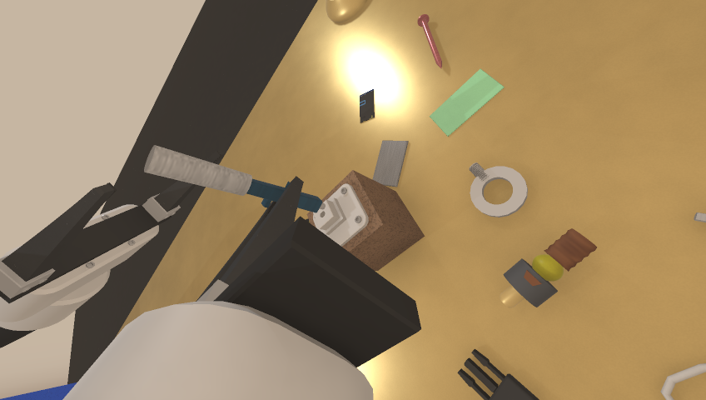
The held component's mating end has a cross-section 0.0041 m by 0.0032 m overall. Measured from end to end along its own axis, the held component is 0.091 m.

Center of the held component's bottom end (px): (323, 206)
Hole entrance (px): (322, 214)
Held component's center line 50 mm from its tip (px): (250, 186)
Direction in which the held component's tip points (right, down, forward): [0.62, 0.22, 0.75]
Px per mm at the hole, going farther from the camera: 1.0
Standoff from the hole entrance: 7 mm
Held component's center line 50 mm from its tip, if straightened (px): (252, 185)
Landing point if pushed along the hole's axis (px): (330, 208)

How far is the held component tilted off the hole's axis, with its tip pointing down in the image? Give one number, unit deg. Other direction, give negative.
0

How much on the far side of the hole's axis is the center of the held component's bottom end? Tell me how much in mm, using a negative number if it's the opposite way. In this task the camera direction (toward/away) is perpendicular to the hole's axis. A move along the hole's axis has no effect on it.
-6

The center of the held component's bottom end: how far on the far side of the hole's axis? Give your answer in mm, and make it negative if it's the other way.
-6

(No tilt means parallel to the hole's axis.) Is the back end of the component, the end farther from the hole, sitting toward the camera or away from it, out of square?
Away from it

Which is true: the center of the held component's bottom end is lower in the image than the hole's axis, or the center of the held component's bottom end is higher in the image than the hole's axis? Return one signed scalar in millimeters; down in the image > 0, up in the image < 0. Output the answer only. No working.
-5

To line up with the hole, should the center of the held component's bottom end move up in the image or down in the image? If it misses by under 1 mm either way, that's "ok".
Down

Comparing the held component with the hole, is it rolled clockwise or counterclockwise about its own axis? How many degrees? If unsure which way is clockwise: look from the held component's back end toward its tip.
Unclear from this view: somewhere between 9 degrees clockwise and 45 degrees counterclockwise. I'd look again from closer, or from another side.
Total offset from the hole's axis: 8 mm
